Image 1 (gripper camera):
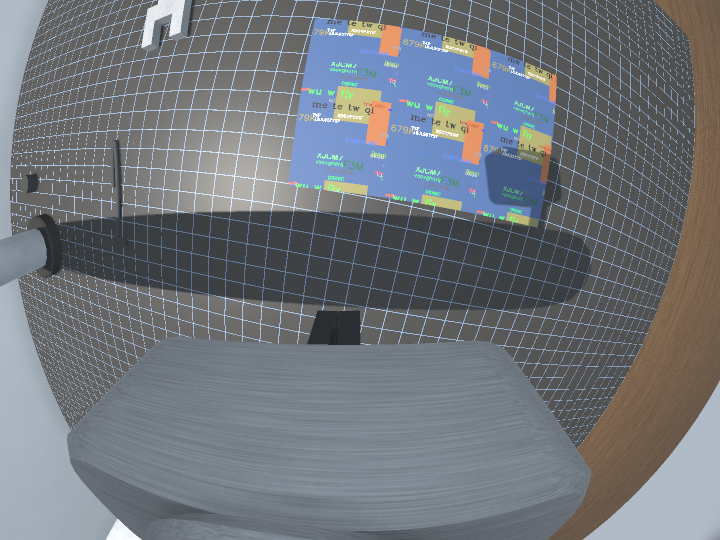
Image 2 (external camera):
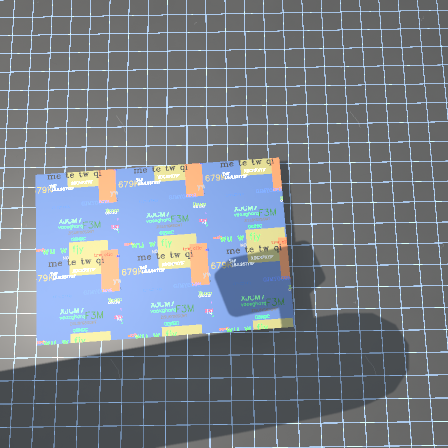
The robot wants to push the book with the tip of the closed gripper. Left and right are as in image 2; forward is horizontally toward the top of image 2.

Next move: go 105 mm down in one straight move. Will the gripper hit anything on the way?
No
